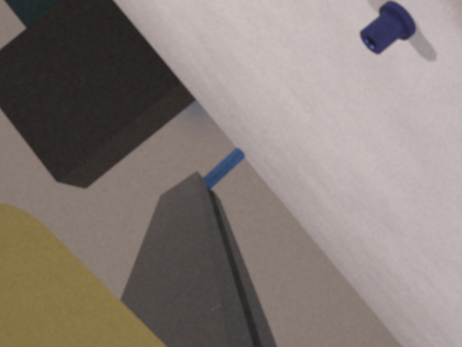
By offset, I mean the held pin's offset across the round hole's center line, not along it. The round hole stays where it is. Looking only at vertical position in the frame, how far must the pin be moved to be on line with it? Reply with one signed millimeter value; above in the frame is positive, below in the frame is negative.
+1.2 mm
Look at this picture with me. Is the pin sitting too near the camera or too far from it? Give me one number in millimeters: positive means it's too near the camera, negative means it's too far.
+1.4 mm
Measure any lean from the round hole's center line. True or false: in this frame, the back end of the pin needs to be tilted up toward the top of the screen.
True
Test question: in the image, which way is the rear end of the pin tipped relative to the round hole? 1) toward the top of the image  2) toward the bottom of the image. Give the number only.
2
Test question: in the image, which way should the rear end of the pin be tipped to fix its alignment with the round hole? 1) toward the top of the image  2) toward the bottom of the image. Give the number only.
1
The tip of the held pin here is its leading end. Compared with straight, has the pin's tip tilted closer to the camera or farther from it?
Farther from the camera.
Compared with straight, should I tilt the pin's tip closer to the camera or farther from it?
Closer to the camera.
